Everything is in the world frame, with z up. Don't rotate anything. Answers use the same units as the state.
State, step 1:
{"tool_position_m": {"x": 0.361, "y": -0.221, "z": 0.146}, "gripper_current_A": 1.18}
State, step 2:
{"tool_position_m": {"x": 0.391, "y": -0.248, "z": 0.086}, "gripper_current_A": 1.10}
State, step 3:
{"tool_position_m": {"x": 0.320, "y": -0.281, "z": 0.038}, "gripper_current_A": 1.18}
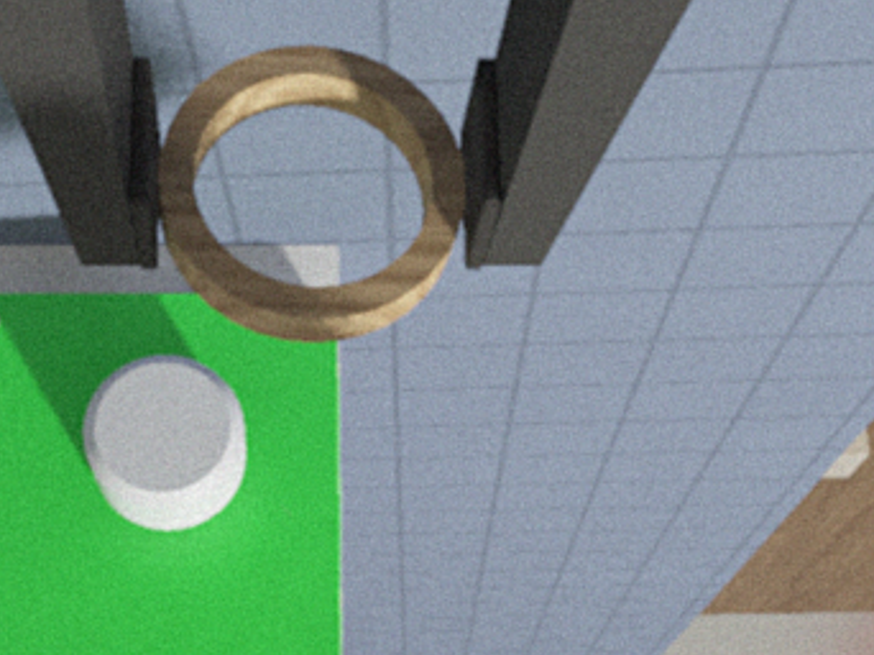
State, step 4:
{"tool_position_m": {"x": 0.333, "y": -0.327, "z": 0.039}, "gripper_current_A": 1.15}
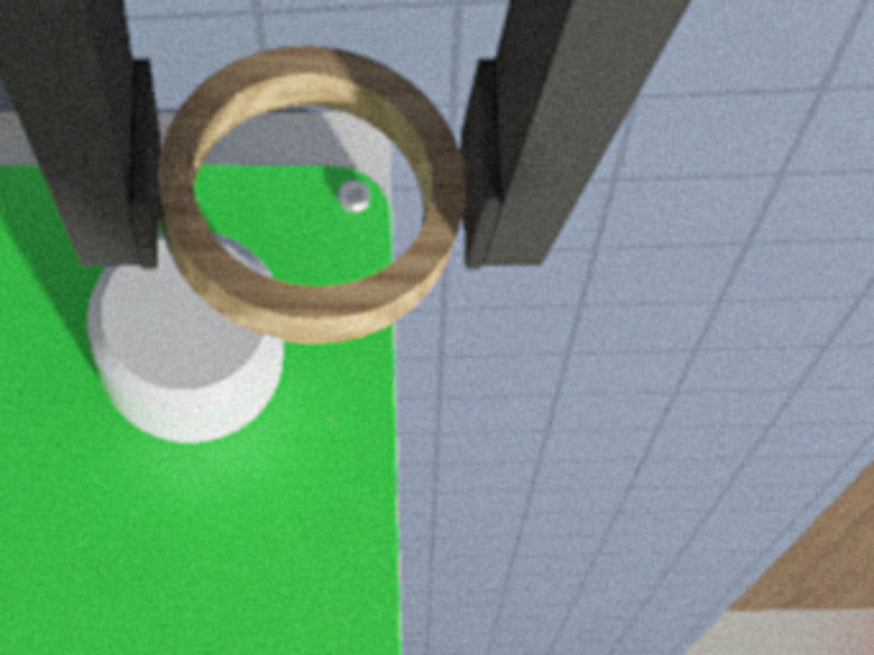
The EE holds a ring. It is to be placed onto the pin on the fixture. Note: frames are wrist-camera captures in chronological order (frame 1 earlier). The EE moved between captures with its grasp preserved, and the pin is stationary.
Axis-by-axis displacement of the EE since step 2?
{"x": -0.058, "y": -0.079, "z": -0.047}
